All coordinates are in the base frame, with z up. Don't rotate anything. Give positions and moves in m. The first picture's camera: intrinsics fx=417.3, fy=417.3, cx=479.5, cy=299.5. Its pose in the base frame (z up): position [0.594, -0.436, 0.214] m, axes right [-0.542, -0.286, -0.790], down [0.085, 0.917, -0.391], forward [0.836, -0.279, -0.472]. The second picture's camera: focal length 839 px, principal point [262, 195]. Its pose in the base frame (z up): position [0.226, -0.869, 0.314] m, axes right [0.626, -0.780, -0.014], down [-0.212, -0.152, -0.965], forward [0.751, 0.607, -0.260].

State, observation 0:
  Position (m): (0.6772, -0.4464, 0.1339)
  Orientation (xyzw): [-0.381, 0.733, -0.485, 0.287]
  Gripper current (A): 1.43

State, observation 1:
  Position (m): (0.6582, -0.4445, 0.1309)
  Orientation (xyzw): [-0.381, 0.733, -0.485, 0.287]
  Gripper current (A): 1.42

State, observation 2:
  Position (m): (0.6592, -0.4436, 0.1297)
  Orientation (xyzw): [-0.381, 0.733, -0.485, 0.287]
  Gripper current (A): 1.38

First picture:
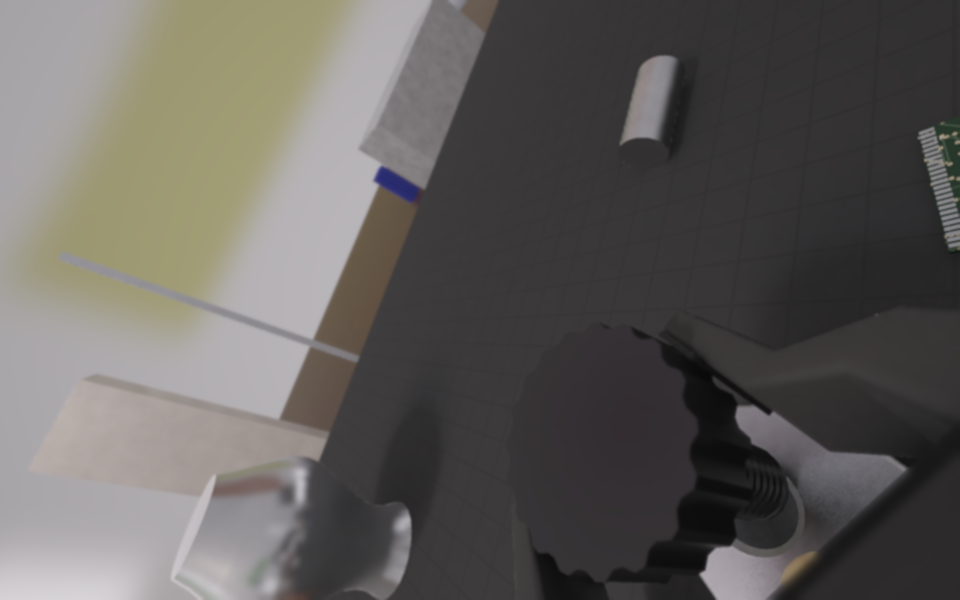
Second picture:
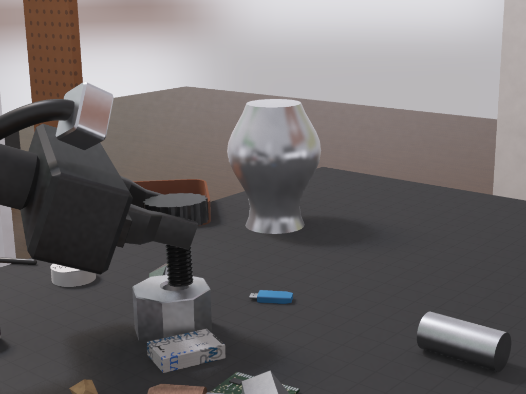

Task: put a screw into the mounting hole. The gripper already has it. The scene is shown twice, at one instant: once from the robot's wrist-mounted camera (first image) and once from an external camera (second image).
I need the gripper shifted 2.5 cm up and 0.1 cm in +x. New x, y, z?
(0.6602, -0.4436, 0.1547)
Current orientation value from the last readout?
[-0.381, 0.733, -0.485, 0.287]
